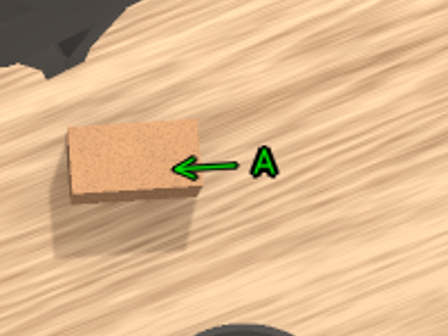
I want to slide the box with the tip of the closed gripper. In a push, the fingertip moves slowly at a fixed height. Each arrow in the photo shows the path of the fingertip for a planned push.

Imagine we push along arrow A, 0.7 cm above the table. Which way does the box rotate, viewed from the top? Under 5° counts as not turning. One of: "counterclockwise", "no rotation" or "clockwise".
no rotation
